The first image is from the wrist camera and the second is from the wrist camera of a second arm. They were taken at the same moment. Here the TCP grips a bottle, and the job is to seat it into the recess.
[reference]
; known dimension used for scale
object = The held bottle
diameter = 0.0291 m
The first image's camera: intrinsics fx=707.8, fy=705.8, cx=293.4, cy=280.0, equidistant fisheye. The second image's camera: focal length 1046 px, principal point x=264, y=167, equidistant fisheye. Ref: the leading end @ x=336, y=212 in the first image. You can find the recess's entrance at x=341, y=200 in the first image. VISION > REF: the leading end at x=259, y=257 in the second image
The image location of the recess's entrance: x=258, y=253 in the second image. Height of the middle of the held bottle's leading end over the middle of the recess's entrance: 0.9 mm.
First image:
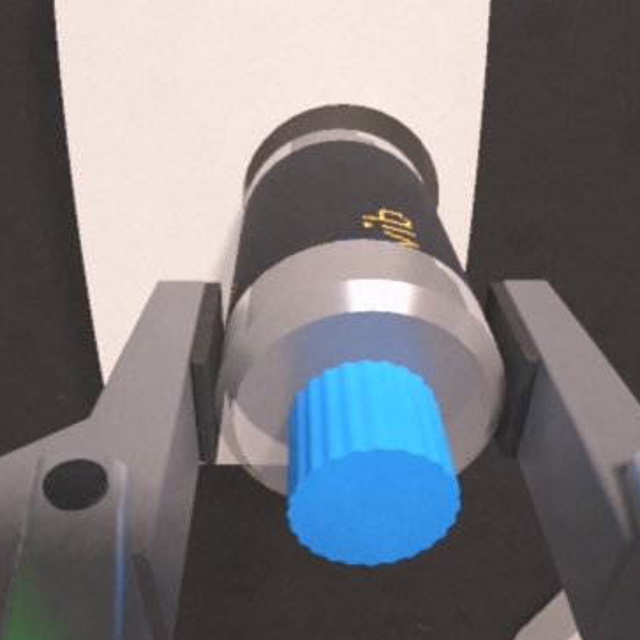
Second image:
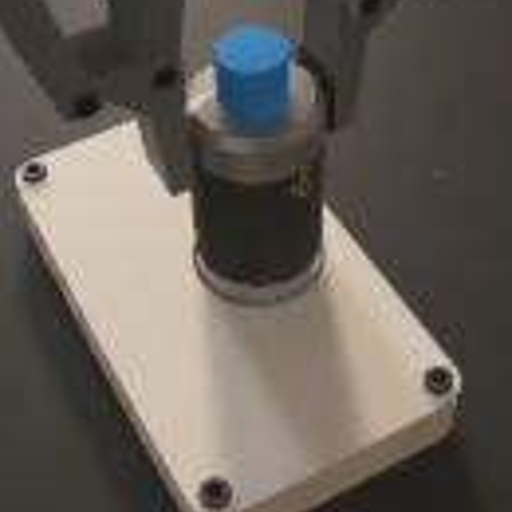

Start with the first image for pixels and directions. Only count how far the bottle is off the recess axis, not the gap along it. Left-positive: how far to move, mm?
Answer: -1 mm
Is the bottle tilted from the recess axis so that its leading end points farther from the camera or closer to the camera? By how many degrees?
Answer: 0 deg
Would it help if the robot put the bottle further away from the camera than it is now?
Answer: No
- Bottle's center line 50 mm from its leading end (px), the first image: x=362, y=410
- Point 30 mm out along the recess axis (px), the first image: x=356, y=290
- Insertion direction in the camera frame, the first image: [0.00, -0.47, 0.88]
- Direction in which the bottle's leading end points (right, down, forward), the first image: [0.00, -0.47, 0.88]
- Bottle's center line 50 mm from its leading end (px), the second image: x=253, y=101
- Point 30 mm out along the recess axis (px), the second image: x=255, y=165
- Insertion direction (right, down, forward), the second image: [0.02, 0.69, 0.72]
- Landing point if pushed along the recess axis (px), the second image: x=259, y=259
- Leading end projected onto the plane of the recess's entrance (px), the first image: x=336, y=210
